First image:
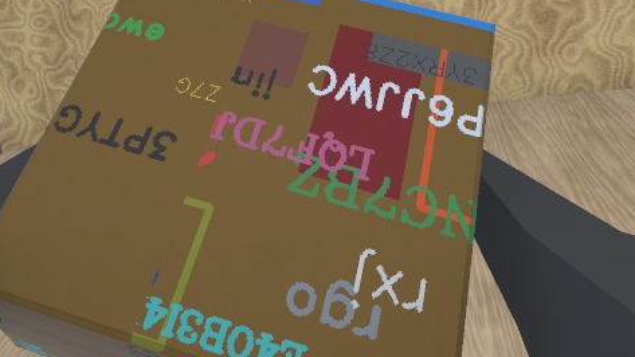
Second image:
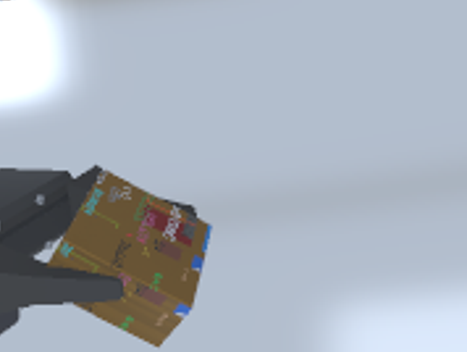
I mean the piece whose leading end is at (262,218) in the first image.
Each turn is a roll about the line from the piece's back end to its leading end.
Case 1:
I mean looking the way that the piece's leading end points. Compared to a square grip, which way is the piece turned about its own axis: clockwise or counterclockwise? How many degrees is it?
17° clockwise

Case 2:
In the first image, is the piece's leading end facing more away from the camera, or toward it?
away

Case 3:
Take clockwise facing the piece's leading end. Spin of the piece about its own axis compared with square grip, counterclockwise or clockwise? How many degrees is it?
17° counterclockwise

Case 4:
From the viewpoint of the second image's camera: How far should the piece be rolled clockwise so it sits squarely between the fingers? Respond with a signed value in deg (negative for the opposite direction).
17
